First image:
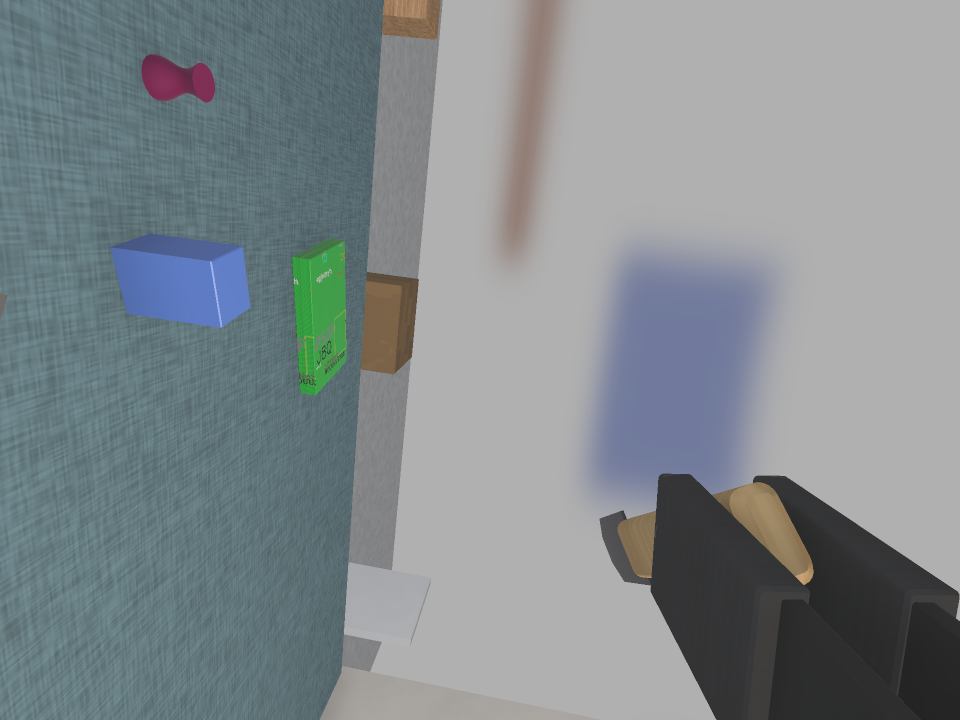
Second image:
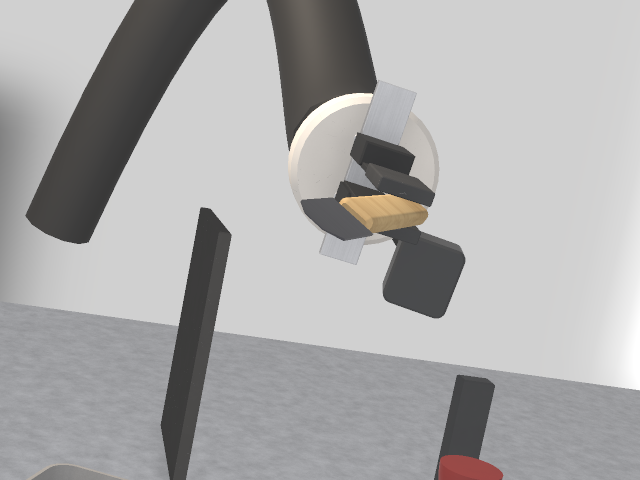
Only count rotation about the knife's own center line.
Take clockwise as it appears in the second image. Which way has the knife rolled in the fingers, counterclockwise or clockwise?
Clockwise
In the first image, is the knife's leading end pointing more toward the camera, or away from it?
Away
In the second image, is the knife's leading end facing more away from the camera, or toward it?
Toward
